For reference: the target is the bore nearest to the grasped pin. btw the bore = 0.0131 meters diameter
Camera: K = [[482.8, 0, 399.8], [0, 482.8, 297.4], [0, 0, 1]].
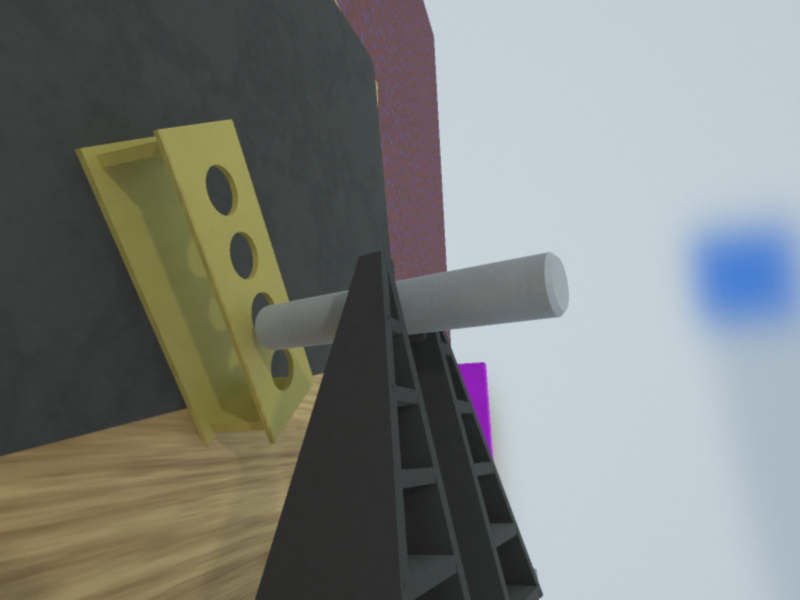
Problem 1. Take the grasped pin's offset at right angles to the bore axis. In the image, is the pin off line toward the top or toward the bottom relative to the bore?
Toward the bottom
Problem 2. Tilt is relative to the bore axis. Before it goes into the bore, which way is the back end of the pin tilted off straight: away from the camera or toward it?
The back end is tilted 17° toward the camera.
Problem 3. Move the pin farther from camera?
Yes
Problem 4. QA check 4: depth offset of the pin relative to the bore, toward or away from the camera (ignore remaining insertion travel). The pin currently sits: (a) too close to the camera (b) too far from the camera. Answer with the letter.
a
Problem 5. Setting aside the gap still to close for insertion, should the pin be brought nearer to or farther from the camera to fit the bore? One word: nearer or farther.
farther
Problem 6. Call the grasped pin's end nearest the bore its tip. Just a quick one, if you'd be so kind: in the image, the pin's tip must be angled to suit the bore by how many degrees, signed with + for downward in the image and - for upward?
-2°
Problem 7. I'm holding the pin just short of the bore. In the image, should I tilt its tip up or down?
Up
